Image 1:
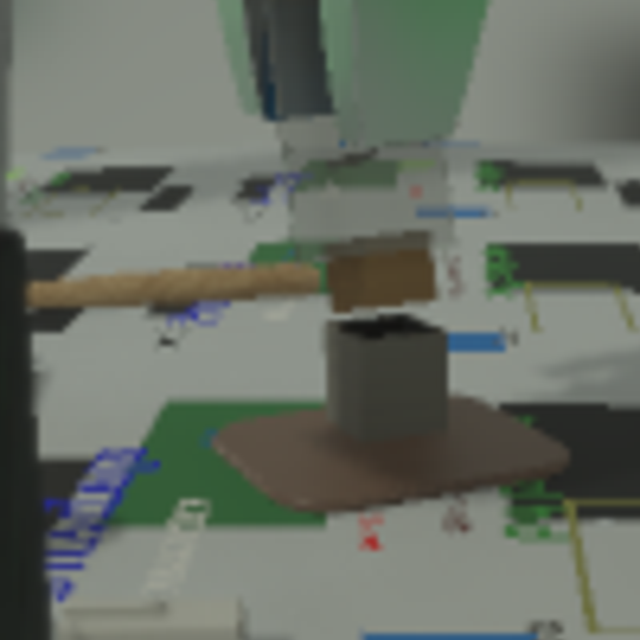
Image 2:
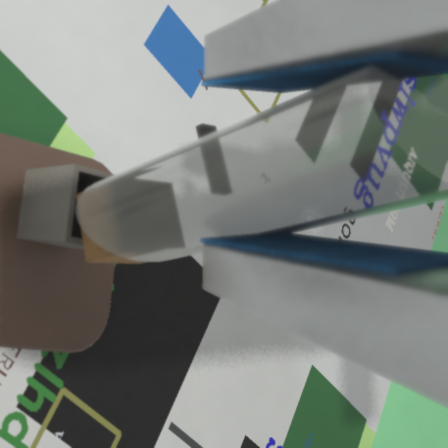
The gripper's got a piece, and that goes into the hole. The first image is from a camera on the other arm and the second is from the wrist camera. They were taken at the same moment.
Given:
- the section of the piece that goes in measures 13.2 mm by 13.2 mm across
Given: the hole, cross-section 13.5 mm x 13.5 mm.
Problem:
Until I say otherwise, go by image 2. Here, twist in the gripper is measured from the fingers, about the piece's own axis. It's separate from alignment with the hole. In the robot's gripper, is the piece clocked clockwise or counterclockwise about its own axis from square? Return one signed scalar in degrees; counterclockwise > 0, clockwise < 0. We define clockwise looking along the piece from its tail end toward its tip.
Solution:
-6
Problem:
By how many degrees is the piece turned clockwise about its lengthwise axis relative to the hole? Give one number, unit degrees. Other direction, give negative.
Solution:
-7
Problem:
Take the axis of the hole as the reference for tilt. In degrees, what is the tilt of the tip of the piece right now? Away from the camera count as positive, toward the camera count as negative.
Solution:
-2°
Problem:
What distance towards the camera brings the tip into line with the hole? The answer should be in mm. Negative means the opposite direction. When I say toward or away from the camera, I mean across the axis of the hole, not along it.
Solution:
-2.7
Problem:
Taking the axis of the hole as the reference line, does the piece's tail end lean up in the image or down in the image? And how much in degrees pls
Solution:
up, 15°
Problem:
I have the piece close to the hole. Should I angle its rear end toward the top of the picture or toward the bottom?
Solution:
Bottom
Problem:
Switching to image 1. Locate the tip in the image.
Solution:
(384,307)
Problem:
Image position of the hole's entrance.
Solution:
(384,326)
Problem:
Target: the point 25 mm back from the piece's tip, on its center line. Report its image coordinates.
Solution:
(366,160)
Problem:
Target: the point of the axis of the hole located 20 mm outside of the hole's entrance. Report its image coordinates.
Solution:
(383,212)
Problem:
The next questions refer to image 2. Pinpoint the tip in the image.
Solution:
(105,230)
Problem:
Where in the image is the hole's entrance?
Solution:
(100,209)
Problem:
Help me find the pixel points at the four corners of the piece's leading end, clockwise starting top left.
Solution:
(76,197), (124,201), (134,262), (86,261)
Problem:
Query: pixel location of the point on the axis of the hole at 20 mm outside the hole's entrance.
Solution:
(180,209)
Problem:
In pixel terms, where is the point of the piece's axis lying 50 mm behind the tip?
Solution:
(401,136)
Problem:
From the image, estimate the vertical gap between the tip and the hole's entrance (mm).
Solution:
4.5 mm
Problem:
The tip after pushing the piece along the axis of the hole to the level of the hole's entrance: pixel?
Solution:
(90,229)
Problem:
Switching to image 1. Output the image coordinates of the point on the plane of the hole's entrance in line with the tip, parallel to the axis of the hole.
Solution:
(384,333)
